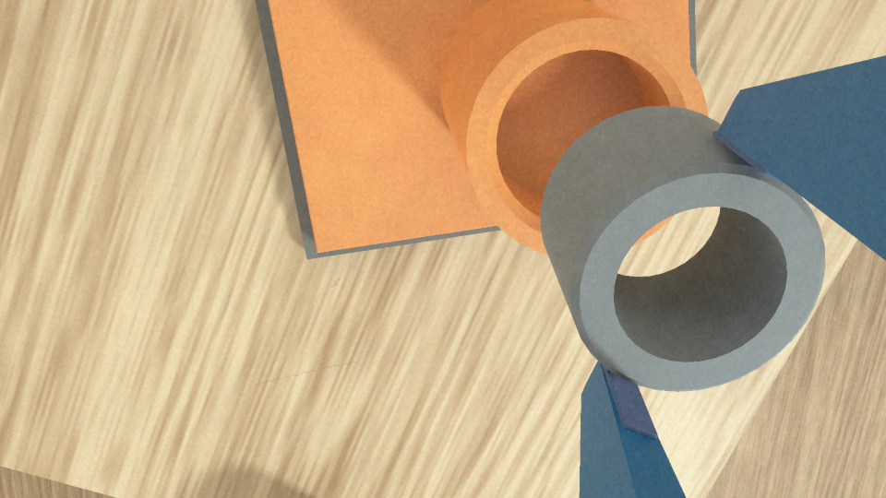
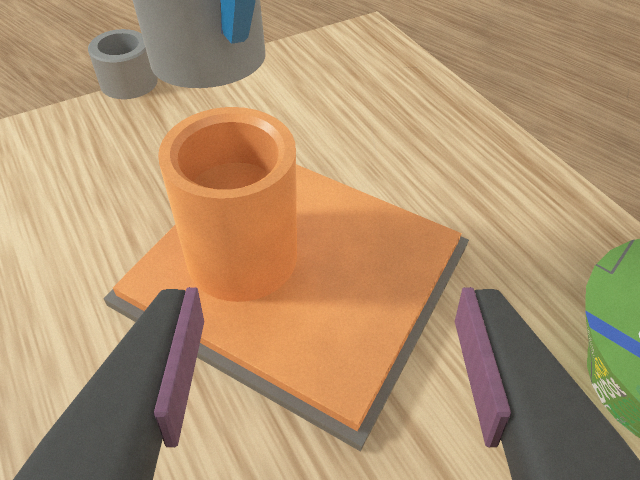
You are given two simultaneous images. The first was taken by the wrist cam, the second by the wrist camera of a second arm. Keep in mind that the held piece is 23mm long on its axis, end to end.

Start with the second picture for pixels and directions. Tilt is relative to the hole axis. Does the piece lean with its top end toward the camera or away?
away
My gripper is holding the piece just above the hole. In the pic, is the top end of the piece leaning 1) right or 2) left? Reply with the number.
2
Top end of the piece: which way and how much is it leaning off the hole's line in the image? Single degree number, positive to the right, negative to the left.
-2°
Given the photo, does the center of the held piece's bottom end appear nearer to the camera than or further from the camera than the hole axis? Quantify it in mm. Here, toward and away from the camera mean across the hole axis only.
0.5 mm further
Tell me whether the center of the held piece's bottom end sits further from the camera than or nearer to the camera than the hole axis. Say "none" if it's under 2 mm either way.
none
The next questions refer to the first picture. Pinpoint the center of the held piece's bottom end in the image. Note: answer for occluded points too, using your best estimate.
(648, 211)
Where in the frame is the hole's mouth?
(588, 144)
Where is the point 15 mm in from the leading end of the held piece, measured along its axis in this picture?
(679, 257)
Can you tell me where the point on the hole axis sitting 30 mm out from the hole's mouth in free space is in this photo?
(637, 196)
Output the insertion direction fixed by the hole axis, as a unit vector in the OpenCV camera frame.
[-0.08, -0.36, 0.93]
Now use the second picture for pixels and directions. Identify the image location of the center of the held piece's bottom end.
(208, 57)
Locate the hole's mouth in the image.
(227, 149)
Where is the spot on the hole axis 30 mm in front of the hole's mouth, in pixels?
(216, 64)
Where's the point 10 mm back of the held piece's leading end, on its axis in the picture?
(201, 21)
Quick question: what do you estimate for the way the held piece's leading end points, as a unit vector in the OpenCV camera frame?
[0.02, 0.68, 0.73]
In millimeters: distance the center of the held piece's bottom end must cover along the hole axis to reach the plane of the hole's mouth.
32.2 mm
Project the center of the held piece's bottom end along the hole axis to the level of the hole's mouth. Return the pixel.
(221, 148)
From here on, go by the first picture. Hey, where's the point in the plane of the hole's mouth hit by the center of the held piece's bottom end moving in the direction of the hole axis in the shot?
(593, 152)
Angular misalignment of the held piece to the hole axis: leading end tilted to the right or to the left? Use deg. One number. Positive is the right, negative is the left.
+1
